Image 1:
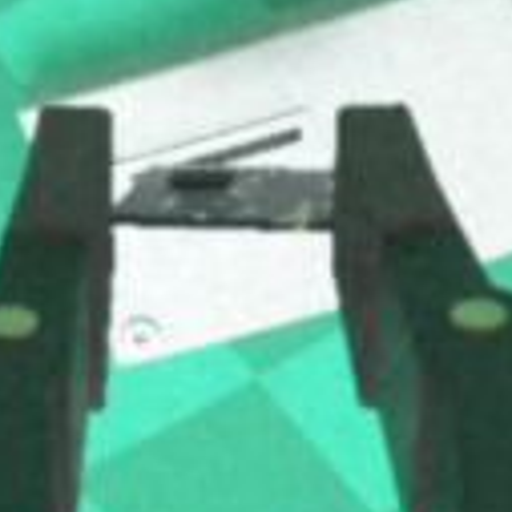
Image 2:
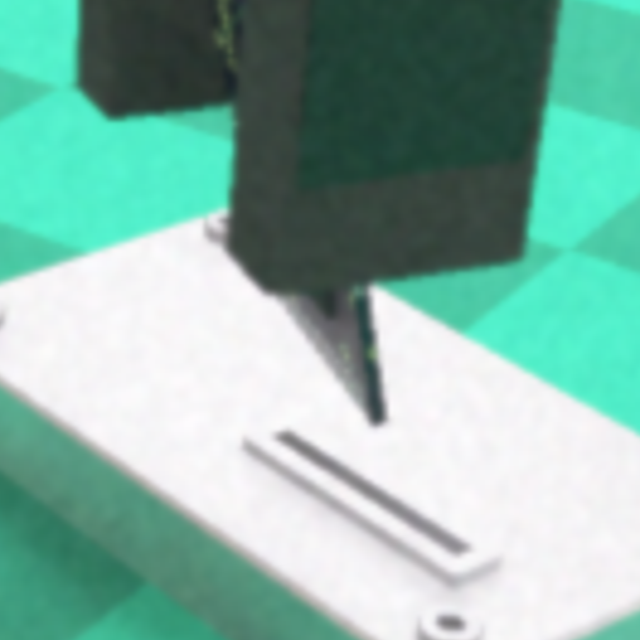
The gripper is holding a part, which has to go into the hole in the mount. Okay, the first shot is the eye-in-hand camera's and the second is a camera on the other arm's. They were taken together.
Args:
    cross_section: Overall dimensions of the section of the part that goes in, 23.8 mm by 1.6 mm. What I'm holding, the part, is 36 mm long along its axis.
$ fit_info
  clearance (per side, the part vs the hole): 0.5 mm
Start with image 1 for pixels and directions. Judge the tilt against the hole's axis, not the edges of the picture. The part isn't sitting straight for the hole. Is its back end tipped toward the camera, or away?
Toward
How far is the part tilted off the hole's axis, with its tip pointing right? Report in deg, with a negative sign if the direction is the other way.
5
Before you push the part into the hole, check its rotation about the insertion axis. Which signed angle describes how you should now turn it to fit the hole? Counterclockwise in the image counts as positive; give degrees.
+18°
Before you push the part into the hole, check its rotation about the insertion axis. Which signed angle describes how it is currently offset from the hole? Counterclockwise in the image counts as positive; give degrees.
-18°
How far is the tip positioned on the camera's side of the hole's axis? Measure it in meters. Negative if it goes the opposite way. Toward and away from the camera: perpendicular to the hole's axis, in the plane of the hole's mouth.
0.0044
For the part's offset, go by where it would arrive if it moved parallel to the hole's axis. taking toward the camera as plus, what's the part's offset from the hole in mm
+4.4 mm
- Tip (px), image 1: (242, 171)
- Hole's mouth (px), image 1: (216, 158)
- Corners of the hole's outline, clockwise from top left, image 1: (128, 174), (300, 125), (305, 141), (134, 190)
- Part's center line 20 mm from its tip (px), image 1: (230, 198)
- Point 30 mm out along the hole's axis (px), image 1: (223, 259)
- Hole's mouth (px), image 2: (368, 490)
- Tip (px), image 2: (322, 349)
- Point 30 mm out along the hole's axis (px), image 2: (403, 197)
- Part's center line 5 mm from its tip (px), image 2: (315, 307)
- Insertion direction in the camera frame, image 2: [0.00, 0.86, 0.51]
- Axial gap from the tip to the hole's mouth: 0.0141 m
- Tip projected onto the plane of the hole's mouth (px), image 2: (308, 481)
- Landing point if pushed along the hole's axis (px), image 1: (238, 128)
